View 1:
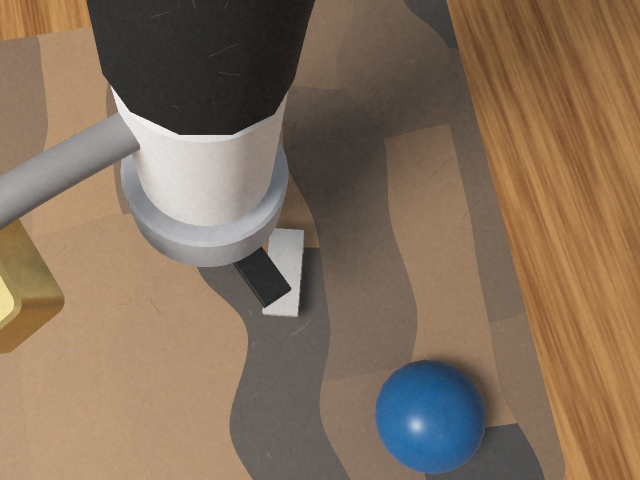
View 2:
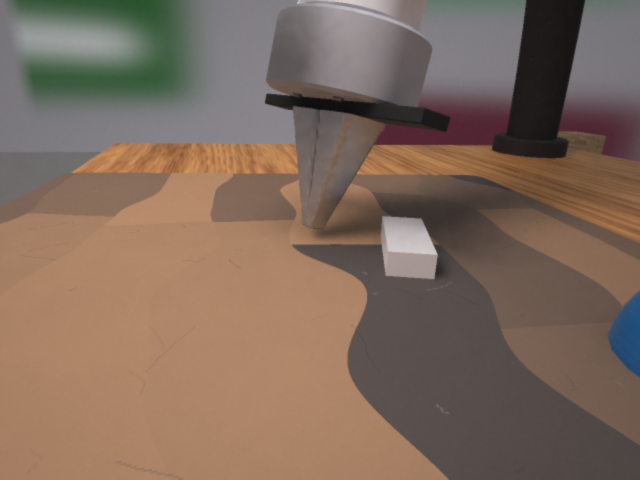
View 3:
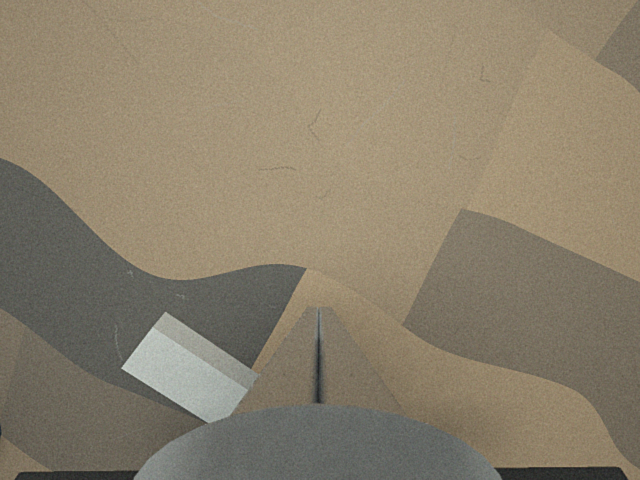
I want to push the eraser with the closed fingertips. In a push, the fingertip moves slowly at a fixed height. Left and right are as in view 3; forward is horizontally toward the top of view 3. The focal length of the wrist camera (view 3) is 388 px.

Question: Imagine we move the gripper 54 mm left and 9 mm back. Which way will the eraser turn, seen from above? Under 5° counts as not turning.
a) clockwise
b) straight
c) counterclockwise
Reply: c
